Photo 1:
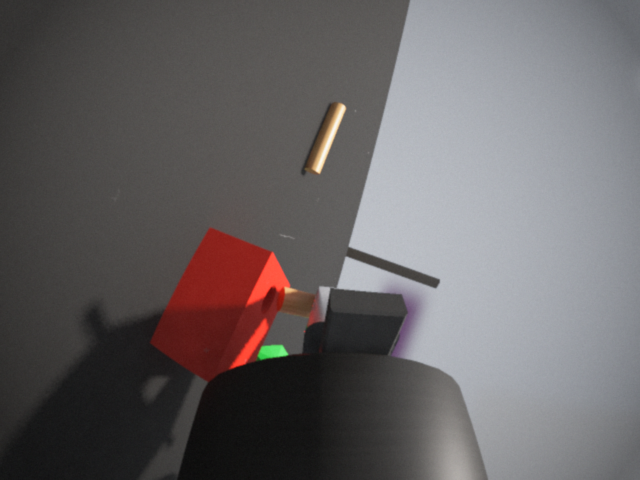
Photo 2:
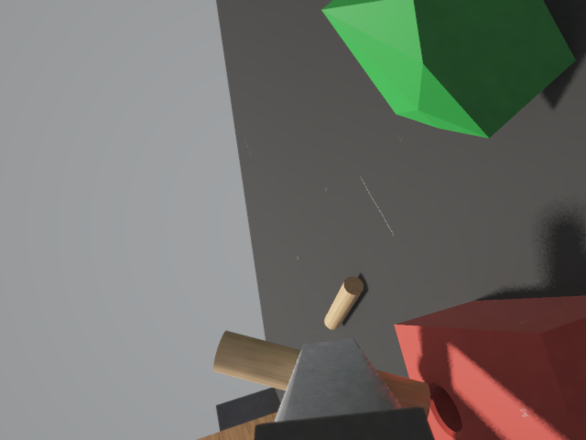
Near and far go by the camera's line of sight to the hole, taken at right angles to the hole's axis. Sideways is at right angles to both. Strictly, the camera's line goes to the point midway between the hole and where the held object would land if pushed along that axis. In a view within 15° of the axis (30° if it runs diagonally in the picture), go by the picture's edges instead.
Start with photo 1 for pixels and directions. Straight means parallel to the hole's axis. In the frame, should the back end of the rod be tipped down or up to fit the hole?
down
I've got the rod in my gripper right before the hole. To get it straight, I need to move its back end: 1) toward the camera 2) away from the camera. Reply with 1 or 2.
1
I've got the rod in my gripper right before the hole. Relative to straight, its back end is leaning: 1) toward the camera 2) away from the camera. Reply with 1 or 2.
2
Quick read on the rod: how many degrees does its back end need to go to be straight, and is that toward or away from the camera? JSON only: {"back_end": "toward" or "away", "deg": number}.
{"back_end": "toward", "deg": 30}
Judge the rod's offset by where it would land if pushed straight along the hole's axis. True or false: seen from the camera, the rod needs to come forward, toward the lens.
True
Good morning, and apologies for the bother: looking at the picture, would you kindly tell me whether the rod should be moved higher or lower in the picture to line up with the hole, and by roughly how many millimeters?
Lower, by 2.0 mm
